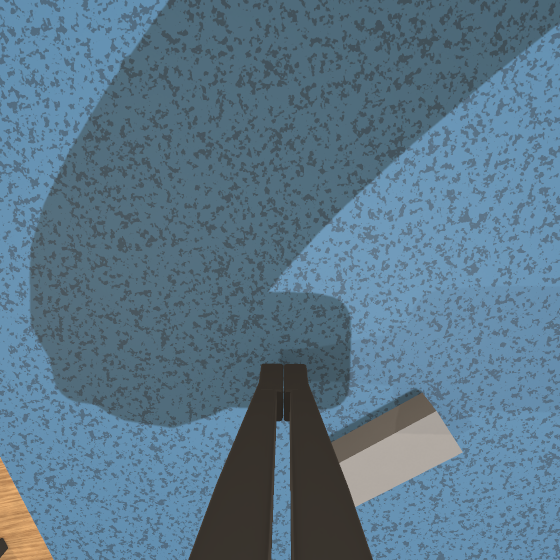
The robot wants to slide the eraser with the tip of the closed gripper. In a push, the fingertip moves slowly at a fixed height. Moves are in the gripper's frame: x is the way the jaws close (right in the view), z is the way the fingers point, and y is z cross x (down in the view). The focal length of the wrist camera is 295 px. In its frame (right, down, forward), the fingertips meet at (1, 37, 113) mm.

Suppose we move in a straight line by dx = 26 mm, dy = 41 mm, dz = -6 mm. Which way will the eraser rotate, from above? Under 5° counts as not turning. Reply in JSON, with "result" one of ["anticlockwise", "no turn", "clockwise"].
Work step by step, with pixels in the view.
The push goes from (283, 377) to (346, 469).
In the view, it goes mostly down.
The center of mass is at (382, 452).
The push's line passes left of the center of mass.
Pushing down, left of the center of mass, turns it counterclockwise.
Answer: {"result": "anticlockwise"}
